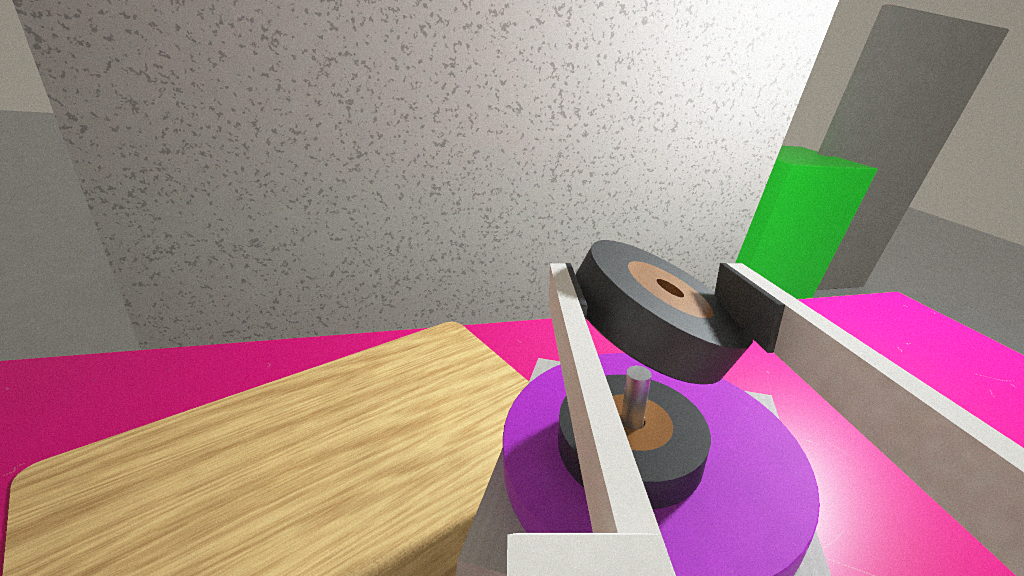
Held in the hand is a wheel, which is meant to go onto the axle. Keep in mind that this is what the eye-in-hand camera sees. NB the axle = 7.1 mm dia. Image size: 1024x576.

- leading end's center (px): (645, 323)
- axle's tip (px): (639, 373)
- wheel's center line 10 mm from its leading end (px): (665, 294)
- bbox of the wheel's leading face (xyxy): [569, 274, 722, 386]
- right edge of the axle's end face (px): (651, 375)
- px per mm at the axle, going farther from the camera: 2.0
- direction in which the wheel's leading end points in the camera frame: [-0.41, 0.80, 0.44]
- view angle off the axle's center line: 53 degrees
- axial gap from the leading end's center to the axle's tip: 19.0 mm
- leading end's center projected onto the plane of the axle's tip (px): (637, 379)
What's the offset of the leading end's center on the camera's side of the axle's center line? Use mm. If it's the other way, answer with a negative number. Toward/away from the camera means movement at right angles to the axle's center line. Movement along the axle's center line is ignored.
3.1
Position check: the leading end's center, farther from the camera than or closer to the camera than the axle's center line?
closer
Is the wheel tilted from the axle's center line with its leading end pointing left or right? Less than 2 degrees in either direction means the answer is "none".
left
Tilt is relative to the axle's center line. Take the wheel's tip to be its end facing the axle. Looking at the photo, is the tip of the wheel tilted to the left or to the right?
To the left.
